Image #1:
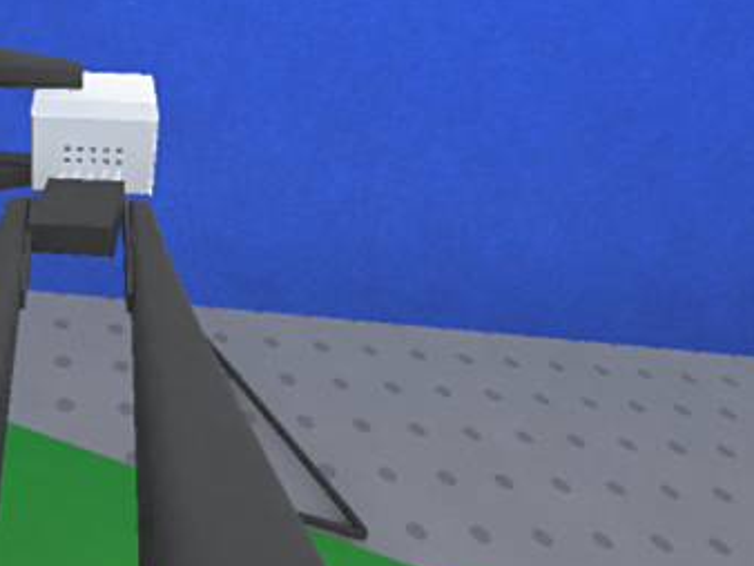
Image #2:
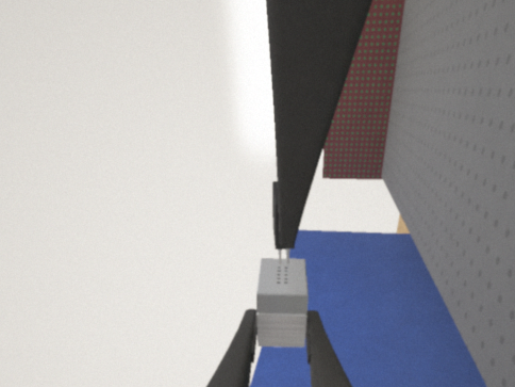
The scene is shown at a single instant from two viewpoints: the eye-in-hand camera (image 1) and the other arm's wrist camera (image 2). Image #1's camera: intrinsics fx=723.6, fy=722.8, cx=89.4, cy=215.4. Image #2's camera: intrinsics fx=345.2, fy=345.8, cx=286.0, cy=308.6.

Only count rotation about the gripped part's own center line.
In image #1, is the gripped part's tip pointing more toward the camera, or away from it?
Away
